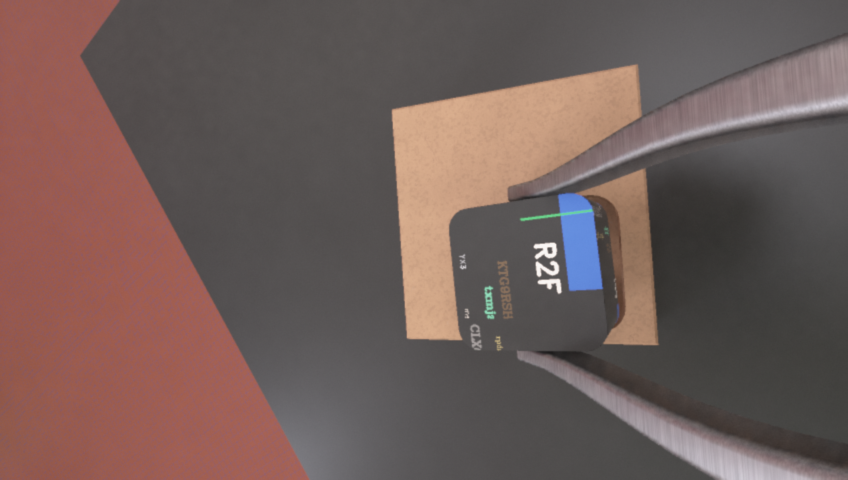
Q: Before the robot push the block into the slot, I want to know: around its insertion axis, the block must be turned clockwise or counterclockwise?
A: Clockwise
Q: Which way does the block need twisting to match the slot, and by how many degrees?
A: Clockwise, 3°
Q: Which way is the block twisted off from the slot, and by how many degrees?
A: Counterclockwise, 3°
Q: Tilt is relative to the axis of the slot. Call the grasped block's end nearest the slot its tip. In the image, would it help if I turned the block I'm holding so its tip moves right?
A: No
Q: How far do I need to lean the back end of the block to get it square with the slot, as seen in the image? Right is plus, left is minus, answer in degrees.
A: 7°
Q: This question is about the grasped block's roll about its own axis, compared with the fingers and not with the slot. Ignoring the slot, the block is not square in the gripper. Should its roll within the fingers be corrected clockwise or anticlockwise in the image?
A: Clockwise
